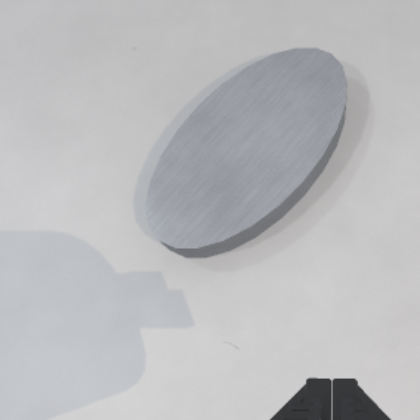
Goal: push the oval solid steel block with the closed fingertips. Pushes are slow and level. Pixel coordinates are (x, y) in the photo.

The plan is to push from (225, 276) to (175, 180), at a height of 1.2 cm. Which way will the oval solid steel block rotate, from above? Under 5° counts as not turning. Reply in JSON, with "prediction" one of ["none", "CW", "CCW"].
{"prediction": "CW"}
